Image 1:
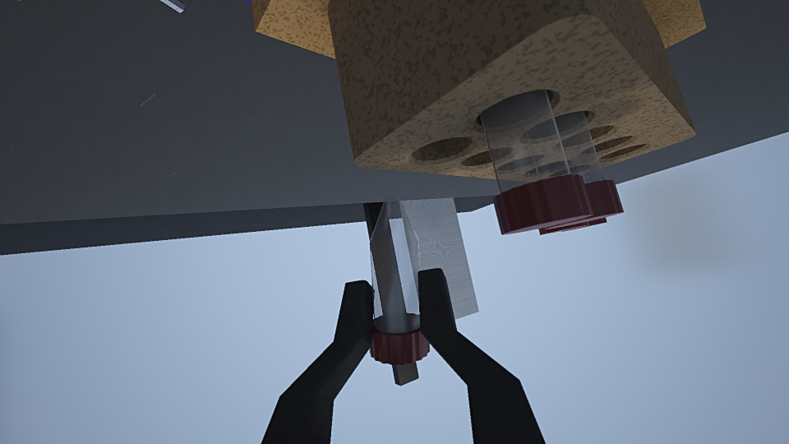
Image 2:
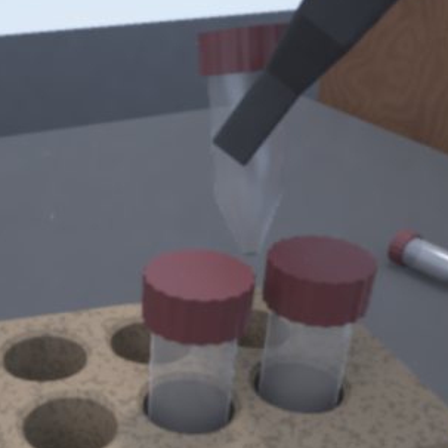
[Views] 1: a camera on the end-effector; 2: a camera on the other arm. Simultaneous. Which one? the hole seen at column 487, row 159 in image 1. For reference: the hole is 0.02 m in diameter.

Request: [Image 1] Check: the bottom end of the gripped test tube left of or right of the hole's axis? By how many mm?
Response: 36 mm left
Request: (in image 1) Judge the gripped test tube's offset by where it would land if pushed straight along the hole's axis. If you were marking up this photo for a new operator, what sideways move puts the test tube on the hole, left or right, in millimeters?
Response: Right, 36 mm
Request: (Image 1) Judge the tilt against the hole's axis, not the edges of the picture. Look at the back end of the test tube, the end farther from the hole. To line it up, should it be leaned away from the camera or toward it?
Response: Toward it
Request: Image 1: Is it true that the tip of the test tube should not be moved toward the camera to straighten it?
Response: Yes
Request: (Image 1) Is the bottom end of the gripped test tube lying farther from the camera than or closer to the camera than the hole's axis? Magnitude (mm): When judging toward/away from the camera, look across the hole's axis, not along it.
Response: 14 mm closer
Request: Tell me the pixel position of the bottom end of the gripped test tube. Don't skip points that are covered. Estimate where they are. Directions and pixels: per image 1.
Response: [391, 196]
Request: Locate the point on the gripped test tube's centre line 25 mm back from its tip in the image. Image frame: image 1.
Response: [395, 267]
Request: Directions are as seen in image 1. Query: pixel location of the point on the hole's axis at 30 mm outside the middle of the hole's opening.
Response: [506, 236]
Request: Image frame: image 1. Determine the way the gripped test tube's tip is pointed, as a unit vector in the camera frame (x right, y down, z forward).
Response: [-0.05, -1.00, -0.05]
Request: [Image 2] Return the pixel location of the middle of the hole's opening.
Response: [151, 338]
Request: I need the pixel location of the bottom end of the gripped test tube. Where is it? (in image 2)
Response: [250, 254]
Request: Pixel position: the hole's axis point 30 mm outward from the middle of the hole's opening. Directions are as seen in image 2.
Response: [156, 222]
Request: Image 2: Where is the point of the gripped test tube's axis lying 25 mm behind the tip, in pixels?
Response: [247, 157]
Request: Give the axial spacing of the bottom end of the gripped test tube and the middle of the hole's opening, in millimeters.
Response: 9
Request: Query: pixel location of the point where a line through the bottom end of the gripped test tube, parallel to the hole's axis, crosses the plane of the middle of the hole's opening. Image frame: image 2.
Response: [247, 284]
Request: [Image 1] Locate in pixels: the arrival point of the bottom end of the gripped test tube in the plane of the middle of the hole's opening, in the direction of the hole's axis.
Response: [387, 172]
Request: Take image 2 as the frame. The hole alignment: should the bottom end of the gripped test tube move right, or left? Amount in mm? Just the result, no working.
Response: 23 mm left
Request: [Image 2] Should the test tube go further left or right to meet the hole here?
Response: left
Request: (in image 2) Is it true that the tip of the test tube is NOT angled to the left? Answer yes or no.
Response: yes
